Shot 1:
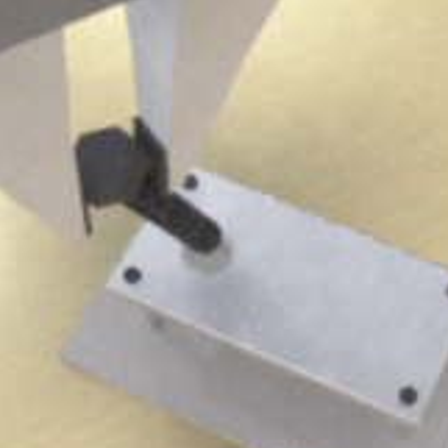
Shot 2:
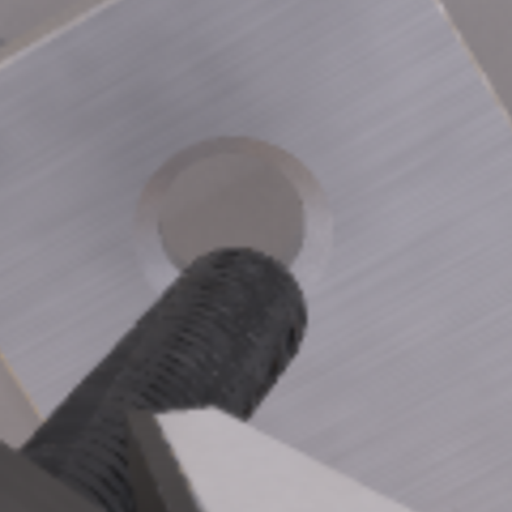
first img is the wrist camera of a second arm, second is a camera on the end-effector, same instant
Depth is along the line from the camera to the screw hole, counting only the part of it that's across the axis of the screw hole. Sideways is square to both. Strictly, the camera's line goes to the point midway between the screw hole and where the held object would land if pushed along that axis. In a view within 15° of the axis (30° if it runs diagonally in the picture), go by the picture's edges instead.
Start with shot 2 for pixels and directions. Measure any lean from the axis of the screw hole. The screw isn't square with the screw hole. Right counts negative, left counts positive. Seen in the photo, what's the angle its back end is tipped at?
17°
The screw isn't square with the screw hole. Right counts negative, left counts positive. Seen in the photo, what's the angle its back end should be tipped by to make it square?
-17°
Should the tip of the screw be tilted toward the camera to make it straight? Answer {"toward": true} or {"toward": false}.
{"toward": true}
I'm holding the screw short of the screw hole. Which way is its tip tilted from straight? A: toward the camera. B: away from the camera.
B
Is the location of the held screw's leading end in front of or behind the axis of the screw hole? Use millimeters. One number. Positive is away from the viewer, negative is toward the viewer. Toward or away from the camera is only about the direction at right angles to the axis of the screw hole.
2.1
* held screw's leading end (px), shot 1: (206, 237)
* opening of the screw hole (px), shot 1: (207, 250)
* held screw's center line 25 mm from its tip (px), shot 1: (163, 207)
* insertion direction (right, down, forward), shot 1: [0.01, 0.44, 0.90]
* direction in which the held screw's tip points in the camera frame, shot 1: [0.27, 0.28, 0.92]
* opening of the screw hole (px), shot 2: (232, 232)
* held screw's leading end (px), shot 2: (243, 308)
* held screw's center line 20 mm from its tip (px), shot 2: (163, 405)
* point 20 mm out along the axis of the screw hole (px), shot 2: (246, 324)
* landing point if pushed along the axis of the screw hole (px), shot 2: (236, 258)
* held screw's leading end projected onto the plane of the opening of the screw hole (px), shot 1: (212, 255)
